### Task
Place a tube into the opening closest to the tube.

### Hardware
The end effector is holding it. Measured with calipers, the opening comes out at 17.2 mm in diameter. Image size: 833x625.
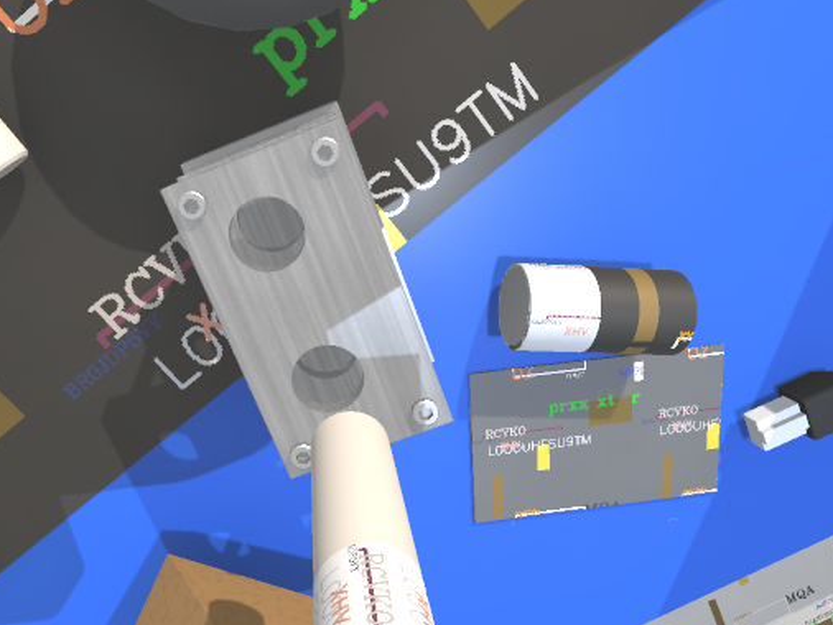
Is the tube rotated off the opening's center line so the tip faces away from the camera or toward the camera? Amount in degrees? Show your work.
Tip at (349, 445)
30 mm back along its center line: (362, 540)
If it were straight, that would be at (360, 540)
The difference has a component of 0.1 px toward the camera
At about 5.73 px/mm, that's 0.1 / 5.73 = 0.0 mm
Its rear end leans asin(0.0 / 30) = 0° that way
Final answer: 0°
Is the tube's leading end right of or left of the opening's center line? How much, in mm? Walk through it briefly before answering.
Tip at (349, 445), opening at (327, 379)
Gap along the axis ≈ 32.7 mm
Pushed straight in, it lands at (341, 378)
Its miss has a component of 14.0 px right
Scale that way ≈ 4.25 px/mm
Offset = 14.0 / 4.25 = 3.3 mm
Final answer: Right, 3.3 mm
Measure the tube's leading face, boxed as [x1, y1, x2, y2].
[314, 412, 384, 476]
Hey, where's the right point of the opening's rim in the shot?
(364, 376)
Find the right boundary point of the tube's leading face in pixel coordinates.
(384, 441)
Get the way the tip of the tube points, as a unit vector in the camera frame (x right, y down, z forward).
[-0.01, -0.26, 0.96]
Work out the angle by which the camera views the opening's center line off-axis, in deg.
23°
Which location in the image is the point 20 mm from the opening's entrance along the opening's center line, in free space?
(330, 416)
